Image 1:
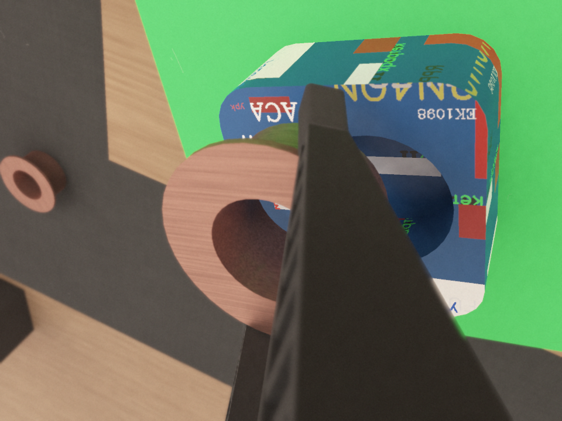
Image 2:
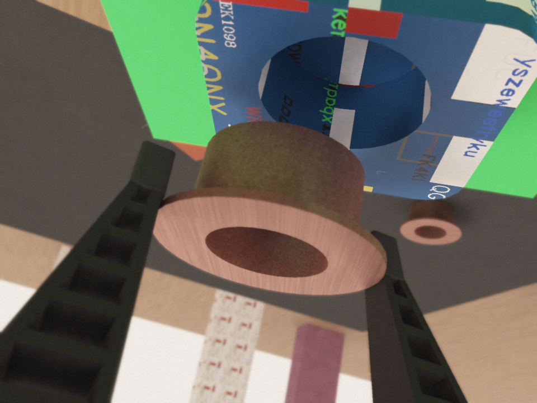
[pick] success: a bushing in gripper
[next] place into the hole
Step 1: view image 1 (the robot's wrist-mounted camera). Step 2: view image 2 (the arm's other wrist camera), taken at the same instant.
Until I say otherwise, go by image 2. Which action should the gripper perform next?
Move the bushing 10.5 mm right and 11.8 mm closer to the camera. Then push it straight in.
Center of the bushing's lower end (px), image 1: (308, 196)
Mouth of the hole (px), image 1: (374, 204)
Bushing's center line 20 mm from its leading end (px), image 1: (275, 247)
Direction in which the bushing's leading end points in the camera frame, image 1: [0.39, -0.56, 0.72]
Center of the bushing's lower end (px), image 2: (284, 170)
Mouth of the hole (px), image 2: (342, 100)
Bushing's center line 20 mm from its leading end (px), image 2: (268, 244)
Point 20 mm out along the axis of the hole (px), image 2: (329, 172)
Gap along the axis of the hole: 14.7 mm
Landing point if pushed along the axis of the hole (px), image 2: (294, 121)
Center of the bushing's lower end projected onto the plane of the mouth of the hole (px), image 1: (328, 166)
